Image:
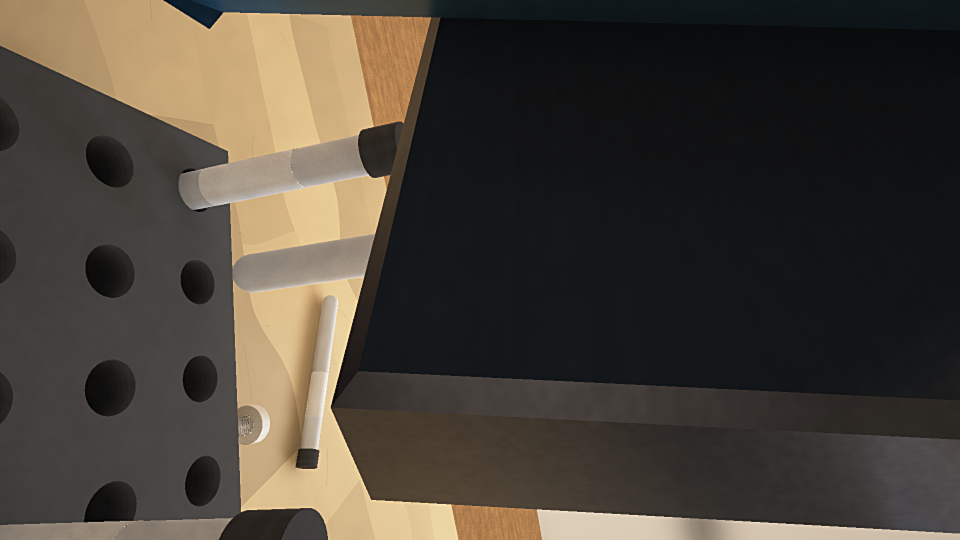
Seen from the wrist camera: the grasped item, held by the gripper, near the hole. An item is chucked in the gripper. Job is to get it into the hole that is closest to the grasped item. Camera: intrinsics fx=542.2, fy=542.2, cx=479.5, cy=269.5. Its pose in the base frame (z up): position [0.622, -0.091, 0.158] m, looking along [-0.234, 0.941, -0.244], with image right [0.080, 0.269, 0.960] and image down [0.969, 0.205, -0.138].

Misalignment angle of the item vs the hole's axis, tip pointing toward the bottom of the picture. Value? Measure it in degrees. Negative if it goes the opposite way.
-0.3

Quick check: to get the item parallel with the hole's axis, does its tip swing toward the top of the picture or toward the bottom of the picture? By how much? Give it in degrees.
down, 0.3°

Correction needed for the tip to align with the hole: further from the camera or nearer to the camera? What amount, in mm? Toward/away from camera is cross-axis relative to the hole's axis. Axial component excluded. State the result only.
nearer, 1.1 mm

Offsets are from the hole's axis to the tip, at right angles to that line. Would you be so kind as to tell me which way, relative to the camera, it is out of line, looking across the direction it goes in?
Away from the camera

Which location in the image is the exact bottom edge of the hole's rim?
(202, 304)

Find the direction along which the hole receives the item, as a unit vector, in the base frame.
[0.00, 0.00, -1.00]

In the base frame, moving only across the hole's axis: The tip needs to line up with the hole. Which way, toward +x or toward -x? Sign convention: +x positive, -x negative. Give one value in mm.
0.4

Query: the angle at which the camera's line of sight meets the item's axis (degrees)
51.7°

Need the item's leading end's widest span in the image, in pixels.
17 px

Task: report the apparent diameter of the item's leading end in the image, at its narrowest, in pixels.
12 px

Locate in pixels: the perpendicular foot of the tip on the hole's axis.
(233, 276)

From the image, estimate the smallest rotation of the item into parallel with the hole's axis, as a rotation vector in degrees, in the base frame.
[0, 0, 0]

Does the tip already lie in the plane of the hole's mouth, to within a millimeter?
no

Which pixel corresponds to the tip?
(237, 275)

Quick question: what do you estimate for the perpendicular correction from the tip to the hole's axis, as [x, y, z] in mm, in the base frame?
[0.4, -1.1, 0.0]

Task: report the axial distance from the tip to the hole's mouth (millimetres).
9.0 mm

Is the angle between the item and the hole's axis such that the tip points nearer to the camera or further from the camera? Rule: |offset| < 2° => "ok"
ok

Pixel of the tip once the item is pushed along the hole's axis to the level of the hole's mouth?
(202, 281)

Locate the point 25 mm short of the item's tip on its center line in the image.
(343, 259)

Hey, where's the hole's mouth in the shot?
(198, 282)
